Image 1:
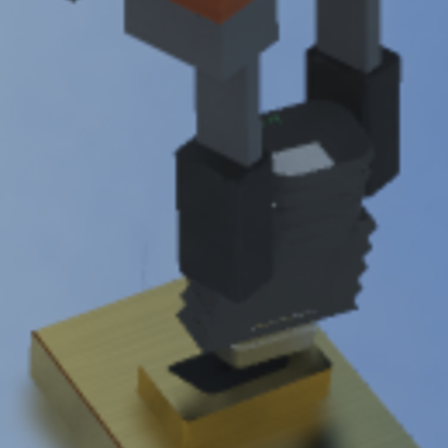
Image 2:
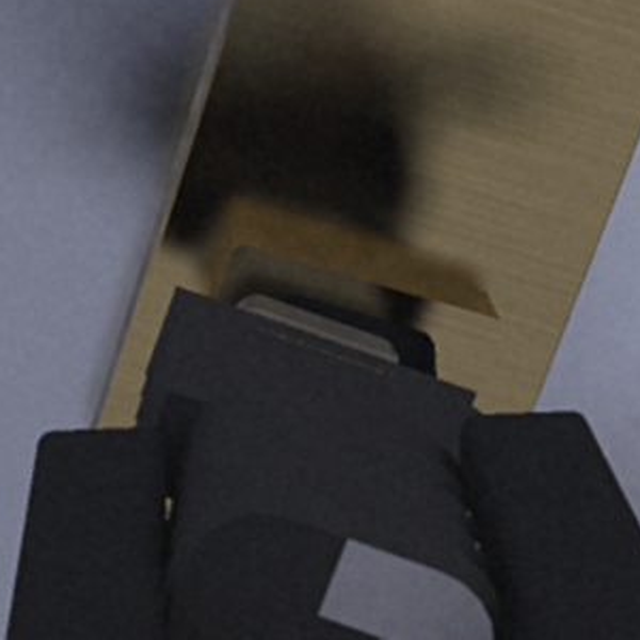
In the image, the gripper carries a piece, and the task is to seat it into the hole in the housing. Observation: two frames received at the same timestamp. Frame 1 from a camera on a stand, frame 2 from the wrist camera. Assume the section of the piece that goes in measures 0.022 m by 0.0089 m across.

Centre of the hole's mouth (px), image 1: (236, 363)
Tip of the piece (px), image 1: (261, 341)
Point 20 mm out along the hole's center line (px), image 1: (244, 277)
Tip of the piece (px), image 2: (307, 353)
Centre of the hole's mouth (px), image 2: (347, 353)
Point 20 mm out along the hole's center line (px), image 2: (371, 456)
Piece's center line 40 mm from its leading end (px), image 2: (322, 586)
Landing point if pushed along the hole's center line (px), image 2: (305, 338)
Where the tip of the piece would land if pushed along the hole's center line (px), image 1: (260, 355)

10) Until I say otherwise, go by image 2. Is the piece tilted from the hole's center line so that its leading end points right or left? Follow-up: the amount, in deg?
Right, 2.4°

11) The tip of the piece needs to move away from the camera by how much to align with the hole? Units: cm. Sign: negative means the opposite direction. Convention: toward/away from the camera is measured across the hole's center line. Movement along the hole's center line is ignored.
+0.24

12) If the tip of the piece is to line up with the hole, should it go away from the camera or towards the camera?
Away

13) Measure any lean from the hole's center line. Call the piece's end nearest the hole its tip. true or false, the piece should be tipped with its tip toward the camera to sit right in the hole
true

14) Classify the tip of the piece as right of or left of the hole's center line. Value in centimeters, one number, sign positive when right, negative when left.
-0.40

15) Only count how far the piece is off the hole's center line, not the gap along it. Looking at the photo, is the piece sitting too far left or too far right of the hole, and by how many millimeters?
Too far left, 4.0 mm

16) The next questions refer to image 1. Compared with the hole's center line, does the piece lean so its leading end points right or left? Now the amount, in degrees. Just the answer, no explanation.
Left, 4.3°

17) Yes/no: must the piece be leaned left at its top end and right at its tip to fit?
yes
